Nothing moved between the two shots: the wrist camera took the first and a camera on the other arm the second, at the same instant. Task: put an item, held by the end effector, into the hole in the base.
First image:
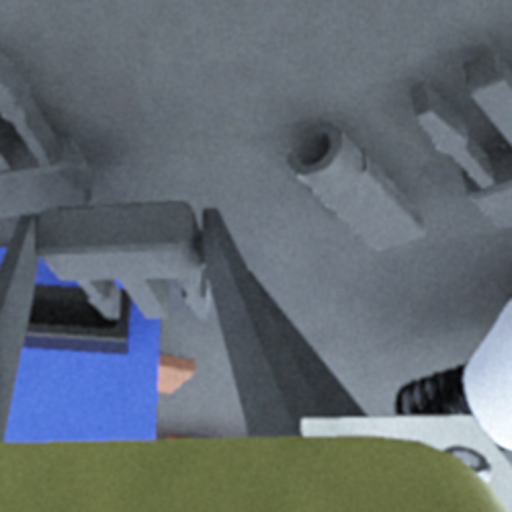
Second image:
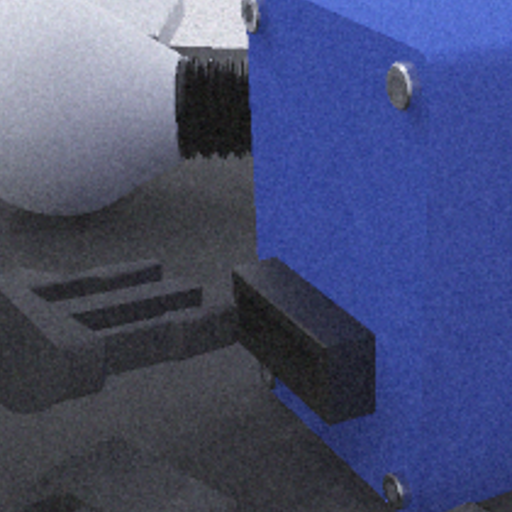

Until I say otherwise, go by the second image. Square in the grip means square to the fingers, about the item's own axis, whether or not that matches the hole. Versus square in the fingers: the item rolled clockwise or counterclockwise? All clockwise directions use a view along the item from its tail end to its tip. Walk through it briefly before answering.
Across its tip, its midline runs from (192, 319) to (195, 281)
Square in the fingers, that would run from (194, 320) to (193, 280)
So it's rolled about 6° clockwise
Answer: clockwise

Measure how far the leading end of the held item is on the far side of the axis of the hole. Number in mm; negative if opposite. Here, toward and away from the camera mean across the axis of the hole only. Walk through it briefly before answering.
The second image: tip at (193, 300), hole at (277, 343)
The first image: tip at (158, 303), hole at (60, 309)
Let g be the gap along the axis, d the offset away from the second image's camera, and s the offset downward in the second image
s ≈ -11.1 mm
In the second image it looks 13.0 mm out along the axis: 0.92 g + 0.38 d + 0.01 s = 13.0
In the first image it looks 24.6 mm across the axis (right is positive): 0.98 d - 0.21 s = 24.6
Solving: g = 4.9 mm, d = 22.7 mm
Answer: 22.7

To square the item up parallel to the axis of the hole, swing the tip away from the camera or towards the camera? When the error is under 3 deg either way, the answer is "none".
towards
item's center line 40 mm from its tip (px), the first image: (117, 238)
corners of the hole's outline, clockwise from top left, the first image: (6, 291), (119, 297), (117, 329), (0, 321)
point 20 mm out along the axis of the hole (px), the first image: (53, 272)
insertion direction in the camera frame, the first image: [0.05, 0.55, 0.83]
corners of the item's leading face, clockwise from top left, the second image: (153, 257), (238, 305), (235, 344), (152, 295)
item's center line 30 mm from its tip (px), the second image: (54, 331)
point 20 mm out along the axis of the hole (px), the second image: (170, 371)
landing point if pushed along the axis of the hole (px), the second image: (216, 294)
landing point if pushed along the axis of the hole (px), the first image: (157, 312)
